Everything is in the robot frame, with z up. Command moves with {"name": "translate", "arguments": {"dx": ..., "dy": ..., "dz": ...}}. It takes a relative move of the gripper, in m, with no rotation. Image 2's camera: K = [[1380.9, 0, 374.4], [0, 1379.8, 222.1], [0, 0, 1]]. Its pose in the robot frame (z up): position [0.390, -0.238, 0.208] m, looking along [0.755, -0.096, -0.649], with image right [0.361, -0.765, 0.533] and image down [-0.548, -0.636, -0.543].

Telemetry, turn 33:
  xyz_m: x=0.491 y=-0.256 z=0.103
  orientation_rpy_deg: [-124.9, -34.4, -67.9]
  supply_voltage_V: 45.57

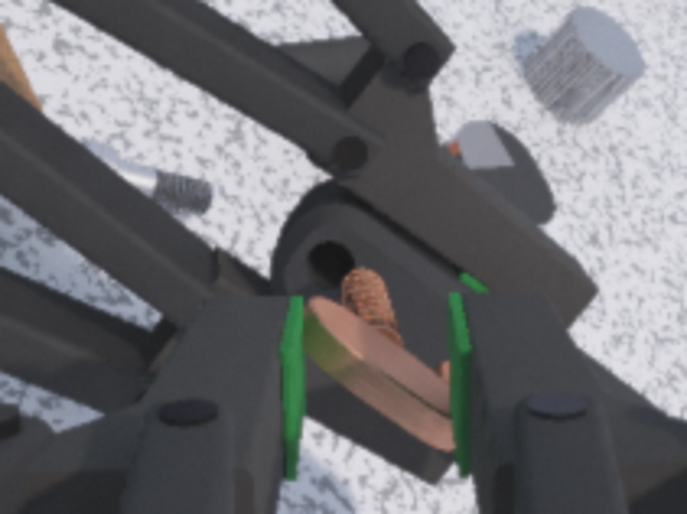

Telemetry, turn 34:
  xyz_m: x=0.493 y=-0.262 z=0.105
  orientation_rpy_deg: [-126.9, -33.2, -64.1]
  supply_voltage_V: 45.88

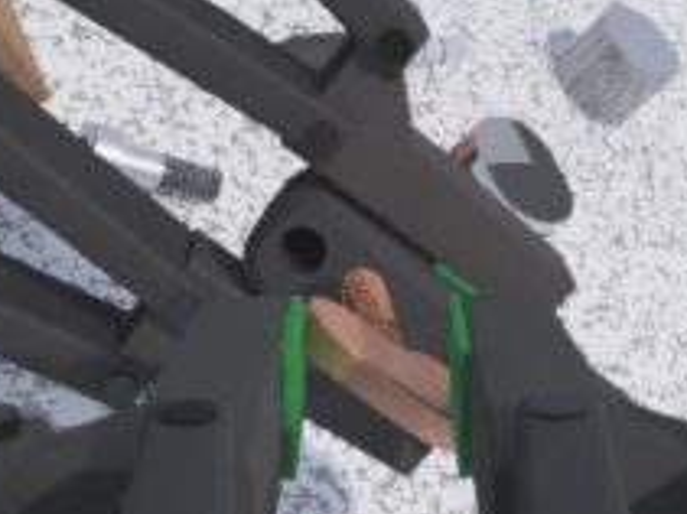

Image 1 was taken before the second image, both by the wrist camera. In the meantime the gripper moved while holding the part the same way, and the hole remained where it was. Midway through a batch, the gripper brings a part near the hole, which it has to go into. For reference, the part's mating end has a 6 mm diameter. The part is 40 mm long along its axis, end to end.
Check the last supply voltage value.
45.88 V
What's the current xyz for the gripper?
x=0.493 y=-0.262 z=0.105
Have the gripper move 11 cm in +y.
{"name": "translate", "arguments": {"dx": 0.000, "dy": 0.110, "dz": 0.000}}
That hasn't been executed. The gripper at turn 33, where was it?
x=0.491 y=-0.256 z=0.103
